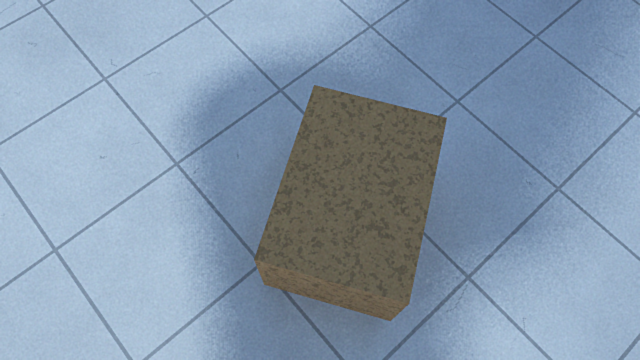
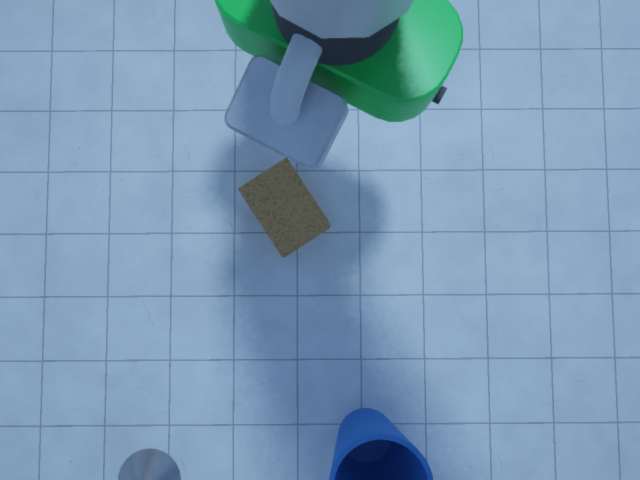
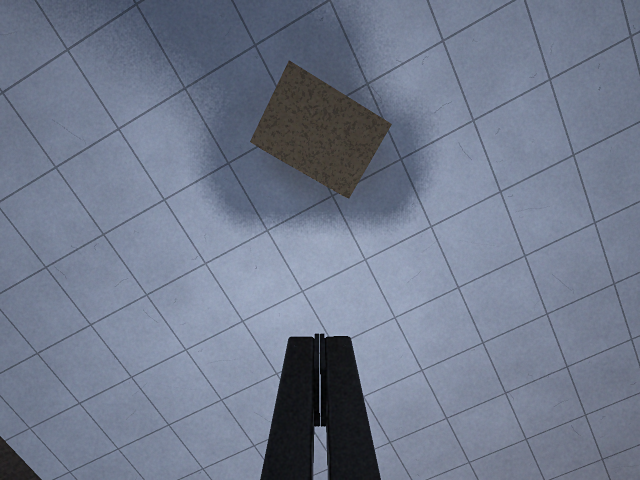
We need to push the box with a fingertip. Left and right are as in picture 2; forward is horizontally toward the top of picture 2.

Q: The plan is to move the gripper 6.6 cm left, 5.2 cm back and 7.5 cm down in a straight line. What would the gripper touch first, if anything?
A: Nothing
